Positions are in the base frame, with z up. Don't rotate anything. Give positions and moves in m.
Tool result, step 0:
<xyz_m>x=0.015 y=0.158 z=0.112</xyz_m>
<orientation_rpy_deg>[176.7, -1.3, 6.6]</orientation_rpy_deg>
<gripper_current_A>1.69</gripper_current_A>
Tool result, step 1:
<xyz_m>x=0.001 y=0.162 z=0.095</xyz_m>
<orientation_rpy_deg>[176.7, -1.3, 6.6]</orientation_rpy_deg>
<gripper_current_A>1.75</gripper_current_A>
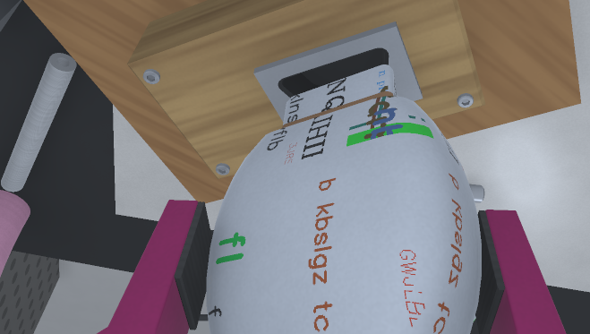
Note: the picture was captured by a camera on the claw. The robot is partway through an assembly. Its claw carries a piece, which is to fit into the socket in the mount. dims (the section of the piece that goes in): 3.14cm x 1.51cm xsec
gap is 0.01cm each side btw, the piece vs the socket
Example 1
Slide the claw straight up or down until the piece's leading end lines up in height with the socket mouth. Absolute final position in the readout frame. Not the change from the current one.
x=0.001 y=0.162 z=0.082

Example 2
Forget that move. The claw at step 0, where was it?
x=0.015 y=0.158 z=0.112

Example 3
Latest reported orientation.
[176.7, -1.3, 6.6]
